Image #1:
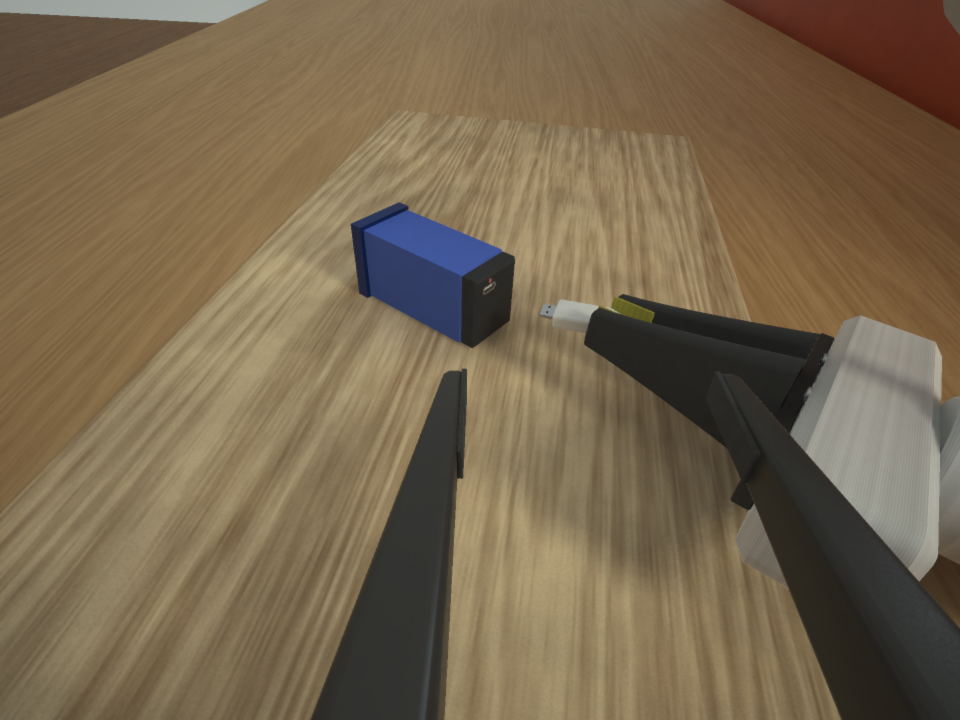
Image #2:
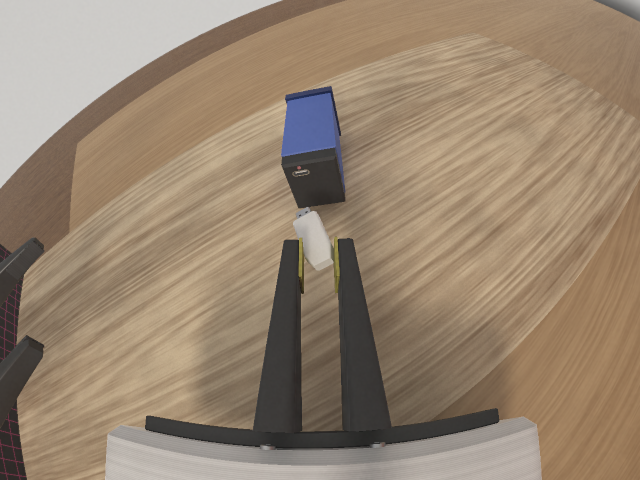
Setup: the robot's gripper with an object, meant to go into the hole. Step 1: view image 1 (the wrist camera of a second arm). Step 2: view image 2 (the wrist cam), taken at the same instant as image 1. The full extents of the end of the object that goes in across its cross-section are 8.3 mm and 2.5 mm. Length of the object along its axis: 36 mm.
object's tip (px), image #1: [541, 310]
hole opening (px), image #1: [489, 288]
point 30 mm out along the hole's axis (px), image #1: [541, 312]
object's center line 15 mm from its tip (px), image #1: [573, 316]
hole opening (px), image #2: [300, 172]
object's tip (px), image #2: [302, 211]
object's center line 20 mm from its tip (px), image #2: [313, 238]
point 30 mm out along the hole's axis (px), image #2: [299, 212]
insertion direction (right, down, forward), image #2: [-0.02, -0.81, 0.58]
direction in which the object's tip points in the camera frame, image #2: [-0.29, -0.69, 0.66]
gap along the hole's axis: 29 mm
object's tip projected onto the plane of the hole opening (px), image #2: [303, 172]
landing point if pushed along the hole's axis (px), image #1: [491, 287]
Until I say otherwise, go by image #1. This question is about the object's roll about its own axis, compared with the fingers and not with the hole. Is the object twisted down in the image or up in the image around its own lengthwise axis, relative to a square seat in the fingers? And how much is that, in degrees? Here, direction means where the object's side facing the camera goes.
22° down
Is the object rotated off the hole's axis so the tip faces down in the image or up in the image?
down
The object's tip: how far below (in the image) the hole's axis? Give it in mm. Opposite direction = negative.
-1
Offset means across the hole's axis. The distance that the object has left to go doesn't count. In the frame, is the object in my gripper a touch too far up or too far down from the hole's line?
up
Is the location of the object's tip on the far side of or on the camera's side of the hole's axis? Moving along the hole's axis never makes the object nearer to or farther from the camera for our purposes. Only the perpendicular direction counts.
far side
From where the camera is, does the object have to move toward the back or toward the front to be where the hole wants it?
front
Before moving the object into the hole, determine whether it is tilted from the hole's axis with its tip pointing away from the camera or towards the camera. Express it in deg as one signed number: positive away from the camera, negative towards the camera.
-11
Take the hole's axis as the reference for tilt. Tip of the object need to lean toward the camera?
No
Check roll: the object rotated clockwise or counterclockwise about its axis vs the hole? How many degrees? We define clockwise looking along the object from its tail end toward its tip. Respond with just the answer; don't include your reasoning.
10° counterclockwise
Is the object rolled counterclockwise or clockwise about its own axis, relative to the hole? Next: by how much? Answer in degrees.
10° counterclockwise
